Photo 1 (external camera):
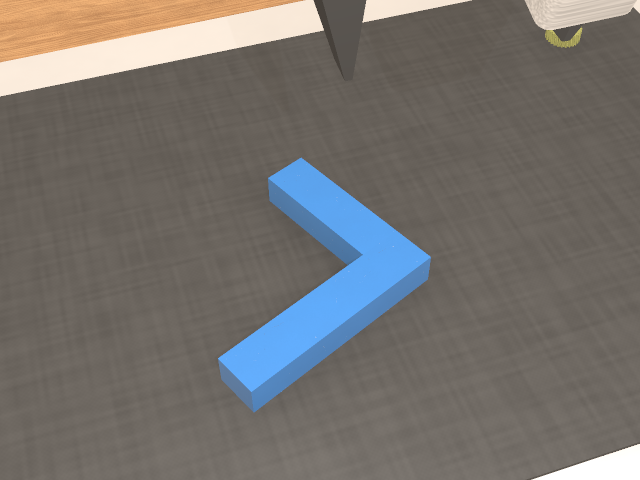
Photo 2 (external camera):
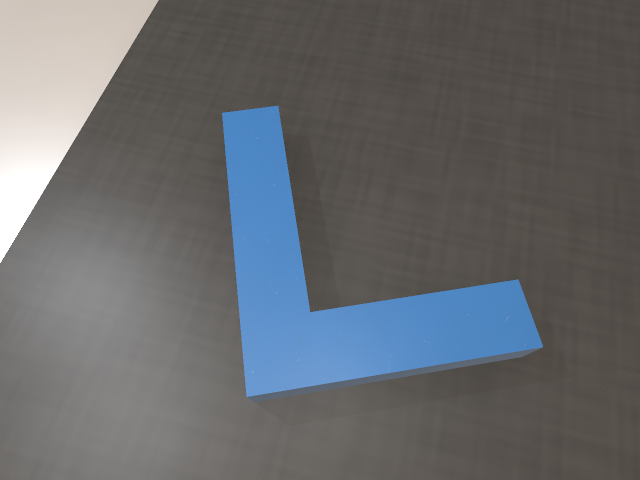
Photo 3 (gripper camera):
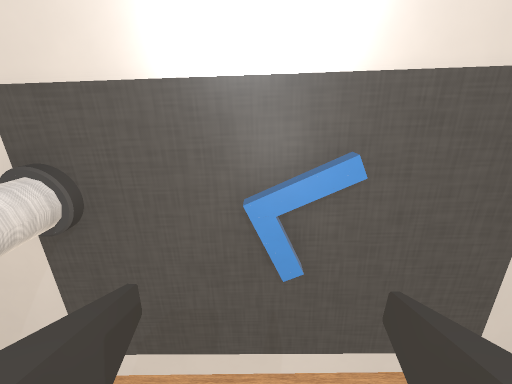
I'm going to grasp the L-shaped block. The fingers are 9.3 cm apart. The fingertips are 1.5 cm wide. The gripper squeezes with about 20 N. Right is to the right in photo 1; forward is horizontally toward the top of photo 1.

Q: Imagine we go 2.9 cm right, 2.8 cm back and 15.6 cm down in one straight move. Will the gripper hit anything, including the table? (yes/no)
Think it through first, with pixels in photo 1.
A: Path of the gripper's tip: [453, 51] to [482, 324]
Height above the table: 20.1 cm to 4.5 cm
Nothing is in the way.
Answer: no
